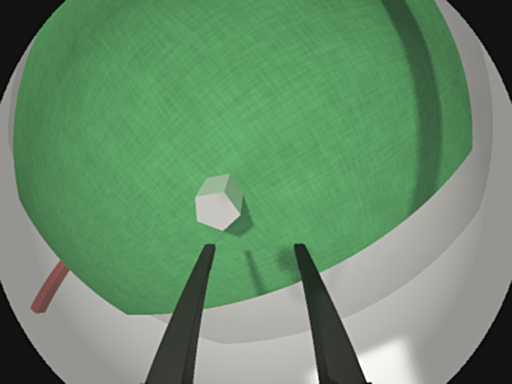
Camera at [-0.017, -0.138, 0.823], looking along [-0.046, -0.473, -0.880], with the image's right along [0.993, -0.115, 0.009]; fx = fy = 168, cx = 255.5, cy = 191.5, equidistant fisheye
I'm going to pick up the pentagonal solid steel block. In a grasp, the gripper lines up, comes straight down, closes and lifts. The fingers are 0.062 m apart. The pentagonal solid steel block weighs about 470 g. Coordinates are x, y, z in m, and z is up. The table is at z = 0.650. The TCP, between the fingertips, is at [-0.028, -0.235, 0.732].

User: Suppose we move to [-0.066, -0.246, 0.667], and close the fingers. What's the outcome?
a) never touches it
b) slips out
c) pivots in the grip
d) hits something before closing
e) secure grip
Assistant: b
